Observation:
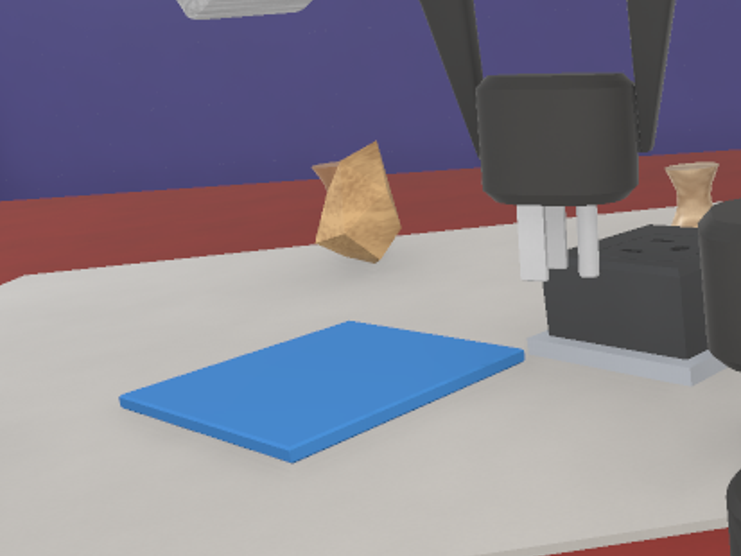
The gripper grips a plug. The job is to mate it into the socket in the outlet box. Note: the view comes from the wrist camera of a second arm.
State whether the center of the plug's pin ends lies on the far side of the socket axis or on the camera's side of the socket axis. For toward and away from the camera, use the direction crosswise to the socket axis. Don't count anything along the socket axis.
Camera's side
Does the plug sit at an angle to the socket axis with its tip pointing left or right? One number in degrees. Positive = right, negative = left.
-4
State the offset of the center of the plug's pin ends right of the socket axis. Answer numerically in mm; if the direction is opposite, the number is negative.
-24.5
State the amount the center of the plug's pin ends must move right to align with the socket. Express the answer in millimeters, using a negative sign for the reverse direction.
+24.5
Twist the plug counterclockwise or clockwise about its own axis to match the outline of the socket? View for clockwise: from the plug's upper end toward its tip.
Clockwise
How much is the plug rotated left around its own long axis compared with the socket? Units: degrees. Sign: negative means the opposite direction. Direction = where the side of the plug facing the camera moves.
-25
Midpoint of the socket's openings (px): [662, 246]
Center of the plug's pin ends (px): [565, 275]
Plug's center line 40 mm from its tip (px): [557, 102]
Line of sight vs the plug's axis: 77°
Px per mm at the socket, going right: 3.8
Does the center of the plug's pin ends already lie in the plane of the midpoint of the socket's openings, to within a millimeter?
Yes
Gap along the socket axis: 0.6 mm
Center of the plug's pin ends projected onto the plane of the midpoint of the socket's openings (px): [566, 277]
